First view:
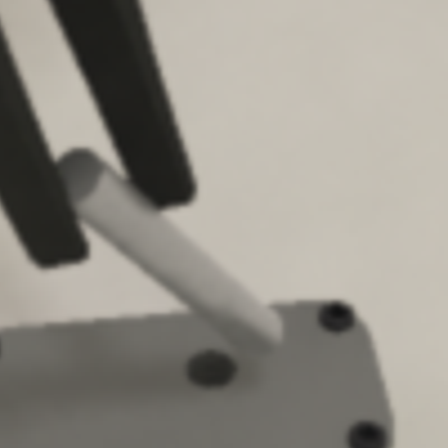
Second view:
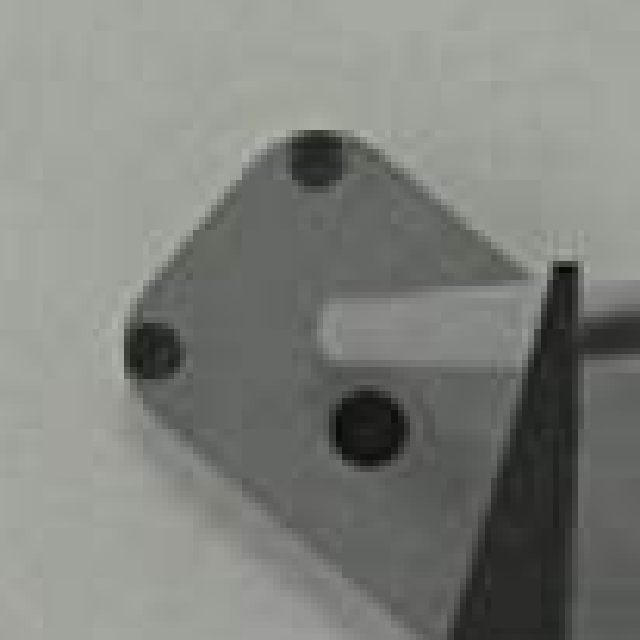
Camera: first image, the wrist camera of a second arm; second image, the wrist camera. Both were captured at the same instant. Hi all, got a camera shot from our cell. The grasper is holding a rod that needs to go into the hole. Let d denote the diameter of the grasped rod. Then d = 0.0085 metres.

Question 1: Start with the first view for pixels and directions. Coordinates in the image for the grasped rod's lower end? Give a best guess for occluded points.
[259, 333]

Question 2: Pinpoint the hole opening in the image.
[210, 369]

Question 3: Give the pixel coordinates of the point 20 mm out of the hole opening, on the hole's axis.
[211, 288]

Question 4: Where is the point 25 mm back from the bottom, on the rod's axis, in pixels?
[196, 279]

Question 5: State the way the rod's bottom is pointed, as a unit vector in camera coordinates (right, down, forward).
[0.43, 0.40, 0.81]

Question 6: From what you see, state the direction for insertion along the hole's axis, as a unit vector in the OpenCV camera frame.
[0.01, 0.75, 0.66]

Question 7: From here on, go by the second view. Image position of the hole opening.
[368, 428]

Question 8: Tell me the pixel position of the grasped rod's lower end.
[353, 331]

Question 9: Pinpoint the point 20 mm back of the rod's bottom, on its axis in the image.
[462, 330]

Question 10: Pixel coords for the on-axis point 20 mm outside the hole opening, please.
[367, 422]

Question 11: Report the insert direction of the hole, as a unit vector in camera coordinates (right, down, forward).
[-0.14, 0.22, 0.97]

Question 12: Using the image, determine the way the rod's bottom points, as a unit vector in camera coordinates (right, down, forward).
[-0.65, 0.11, 0.76]

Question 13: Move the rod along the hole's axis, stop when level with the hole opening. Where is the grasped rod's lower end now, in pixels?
[355, 342]

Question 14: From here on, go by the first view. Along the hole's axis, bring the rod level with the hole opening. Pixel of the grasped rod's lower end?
[257, 392]

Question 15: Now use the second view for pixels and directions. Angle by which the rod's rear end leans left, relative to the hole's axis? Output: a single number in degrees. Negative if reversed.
-32

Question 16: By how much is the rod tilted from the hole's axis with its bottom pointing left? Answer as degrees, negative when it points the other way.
32

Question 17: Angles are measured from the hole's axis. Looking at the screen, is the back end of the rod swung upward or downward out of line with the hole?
downward

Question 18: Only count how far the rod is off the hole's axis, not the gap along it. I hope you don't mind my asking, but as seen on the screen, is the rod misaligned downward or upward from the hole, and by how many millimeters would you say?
Upward, 10 mm

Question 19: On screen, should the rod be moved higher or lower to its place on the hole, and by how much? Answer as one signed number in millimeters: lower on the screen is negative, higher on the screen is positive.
-10 mm
